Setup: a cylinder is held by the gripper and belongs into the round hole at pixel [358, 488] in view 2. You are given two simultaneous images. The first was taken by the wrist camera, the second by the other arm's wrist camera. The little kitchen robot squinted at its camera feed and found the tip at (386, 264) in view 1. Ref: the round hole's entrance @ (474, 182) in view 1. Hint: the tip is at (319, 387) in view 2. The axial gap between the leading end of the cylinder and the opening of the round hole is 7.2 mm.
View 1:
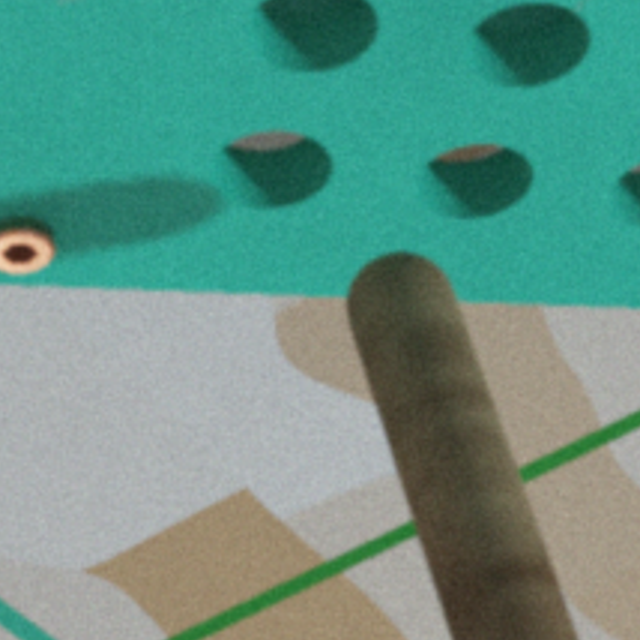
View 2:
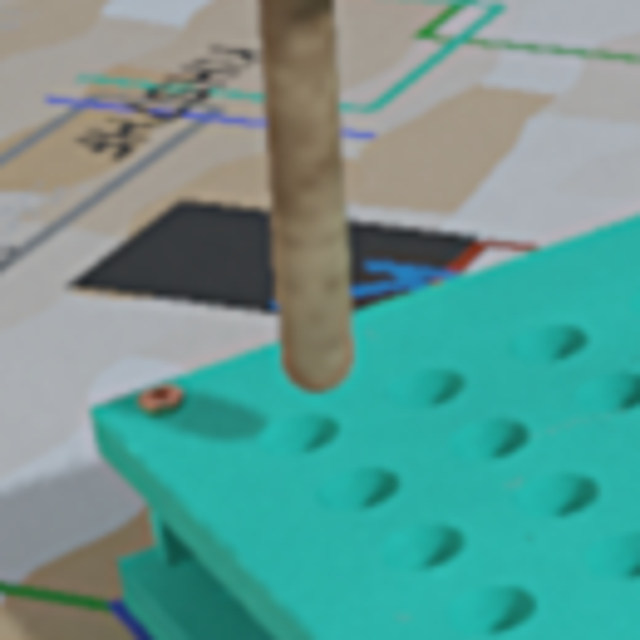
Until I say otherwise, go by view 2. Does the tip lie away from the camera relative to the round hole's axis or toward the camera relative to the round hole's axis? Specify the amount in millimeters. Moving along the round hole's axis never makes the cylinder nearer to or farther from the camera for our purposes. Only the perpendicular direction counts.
6.4 mm away

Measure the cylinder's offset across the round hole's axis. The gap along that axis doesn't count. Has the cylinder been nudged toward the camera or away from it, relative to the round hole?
Away from it

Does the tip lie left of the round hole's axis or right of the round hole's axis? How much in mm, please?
1.9 mm left

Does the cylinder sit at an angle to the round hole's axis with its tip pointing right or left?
left

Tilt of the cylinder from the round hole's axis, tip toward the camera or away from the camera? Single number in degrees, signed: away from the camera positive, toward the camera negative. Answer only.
+7.4
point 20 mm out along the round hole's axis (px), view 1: (519, 447)
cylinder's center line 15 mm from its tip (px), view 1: (456, 466)
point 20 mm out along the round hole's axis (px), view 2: (323, 282)
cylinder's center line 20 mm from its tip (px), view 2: (307, 192)
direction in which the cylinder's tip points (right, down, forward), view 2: [0.03, 0.93, 0.36]
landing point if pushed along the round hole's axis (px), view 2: (331, 459)
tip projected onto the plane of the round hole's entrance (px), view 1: (374, 172)

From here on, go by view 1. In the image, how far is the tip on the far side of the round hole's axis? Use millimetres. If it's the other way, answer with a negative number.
-2.5

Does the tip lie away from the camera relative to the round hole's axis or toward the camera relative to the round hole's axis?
toward
